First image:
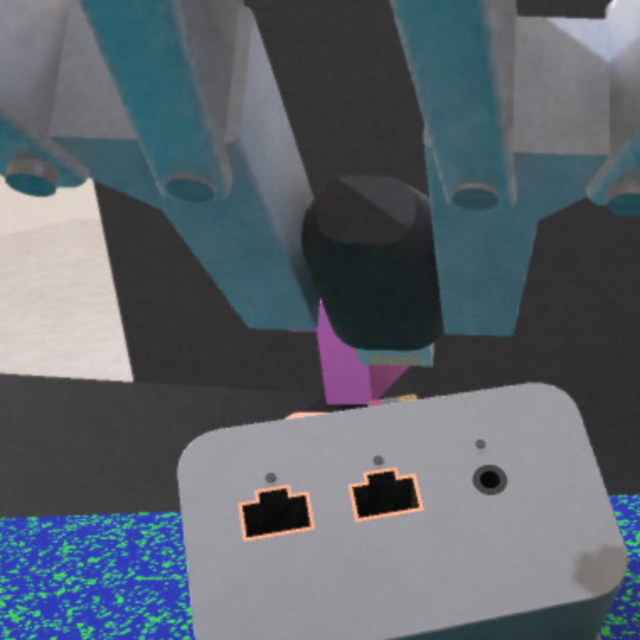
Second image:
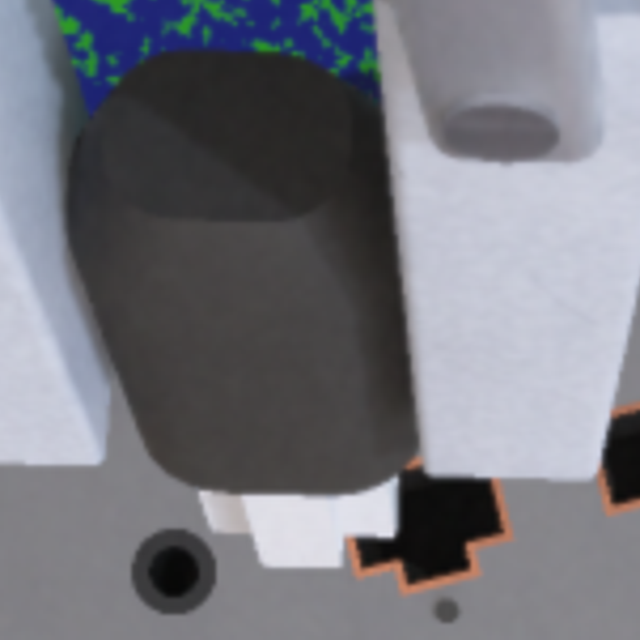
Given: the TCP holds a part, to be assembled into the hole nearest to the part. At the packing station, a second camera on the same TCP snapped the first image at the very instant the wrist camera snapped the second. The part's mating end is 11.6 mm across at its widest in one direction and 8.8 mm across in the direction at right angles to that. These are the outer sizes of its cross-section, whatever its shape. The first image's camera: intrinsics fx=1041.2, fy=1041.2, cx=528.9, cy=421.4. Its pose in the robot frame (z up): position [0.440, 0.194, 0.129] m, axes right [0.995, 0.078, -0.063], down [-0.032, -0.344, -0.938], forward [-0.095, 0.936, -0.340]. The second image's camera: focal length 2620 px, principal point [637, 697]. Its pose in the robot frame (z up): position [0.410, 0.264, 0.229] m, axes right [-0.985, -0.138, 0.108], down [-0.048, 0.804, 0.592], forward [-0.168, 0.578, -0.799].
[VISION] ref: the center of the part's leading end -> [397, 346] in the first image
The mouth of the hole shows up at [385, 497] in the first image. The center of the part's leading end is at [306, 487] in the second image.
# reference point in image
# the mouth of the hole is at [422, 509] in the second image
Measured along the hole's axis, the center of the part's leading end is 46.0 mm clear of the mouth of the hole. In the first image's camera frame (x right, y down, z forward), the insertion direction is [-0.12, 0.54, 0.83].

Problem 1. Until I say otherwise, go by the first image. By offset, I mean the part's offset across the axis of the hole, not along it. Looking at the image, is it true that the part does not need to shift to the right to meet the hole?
Yes
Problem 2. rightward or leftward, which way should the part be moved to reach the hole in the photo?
leftward
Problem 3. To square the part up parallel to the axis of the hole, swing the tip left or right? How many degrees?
Left, 5.4 degrees
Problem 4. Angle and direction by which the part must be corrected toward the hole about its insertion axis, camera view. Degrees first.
14.5° counterclockwise
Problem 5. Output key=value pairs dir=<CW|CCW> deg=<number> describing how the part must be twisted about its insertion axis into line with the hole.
dir=CCW deg=14.5
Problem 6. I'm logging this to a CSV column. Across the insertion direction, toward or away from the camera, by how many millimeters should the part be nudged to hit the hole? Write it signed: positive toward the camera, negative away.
2
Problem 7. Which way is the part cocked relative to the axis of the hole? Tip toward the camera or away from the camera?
Away
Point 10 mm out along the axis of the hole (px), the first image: [386, 471]
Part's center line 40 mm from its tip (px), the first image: [370, 230]
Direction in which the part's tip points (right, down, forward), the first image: [-0.04, 0.29, 0.96]
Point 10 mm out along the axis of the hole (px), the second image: [405, 498]
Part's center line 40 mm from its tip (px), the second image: [239, 188]
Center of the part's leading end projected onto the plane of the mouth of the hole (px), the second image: [405, 539]
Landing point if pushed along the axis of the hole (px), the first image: [393, 487]
